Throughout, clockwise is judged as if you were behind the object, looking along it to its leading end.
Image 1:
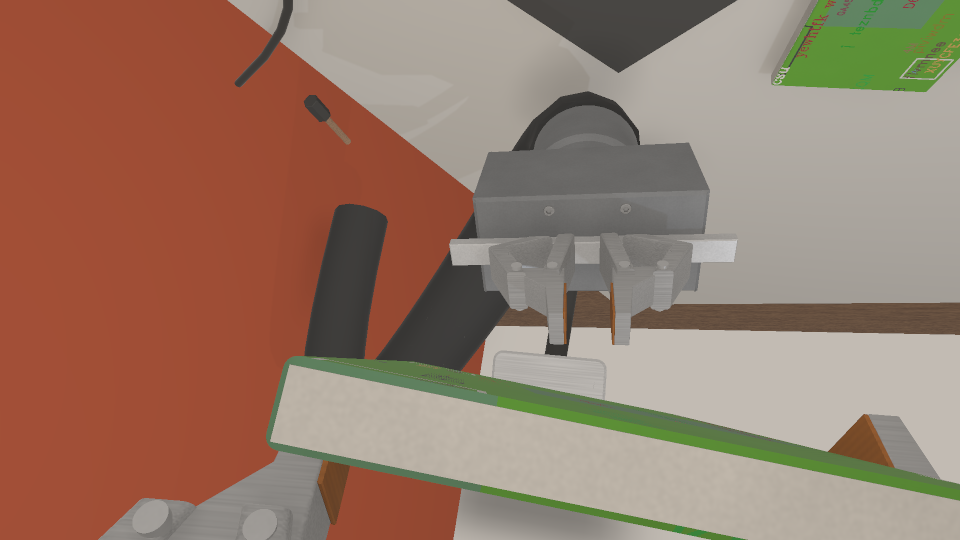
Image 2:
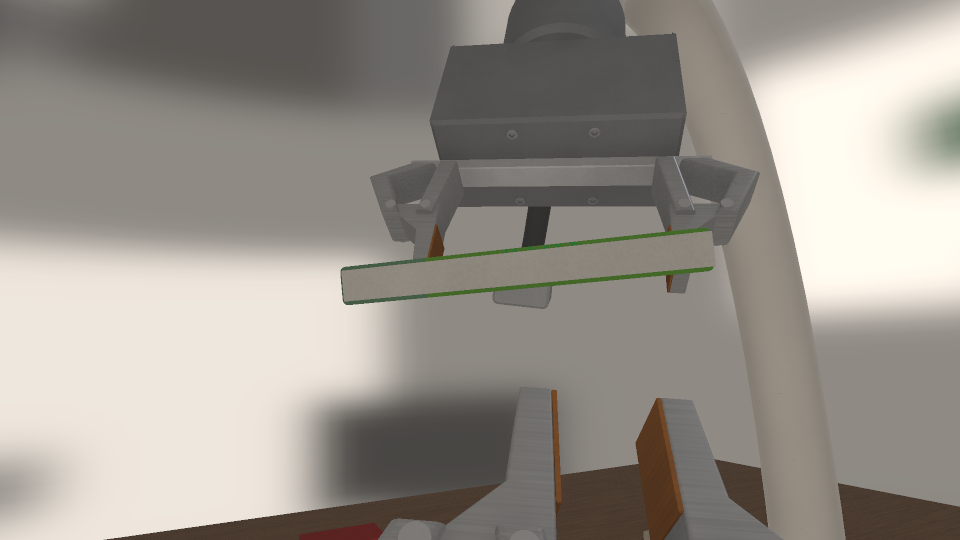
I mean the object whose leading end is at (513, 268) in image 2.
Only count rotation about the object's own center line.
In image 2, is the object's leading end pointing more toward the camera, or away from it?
Toward
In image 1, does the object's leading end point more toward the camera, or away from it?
Away
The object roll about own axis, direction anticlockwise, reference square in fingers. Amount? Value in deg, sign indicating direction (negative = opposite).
-7
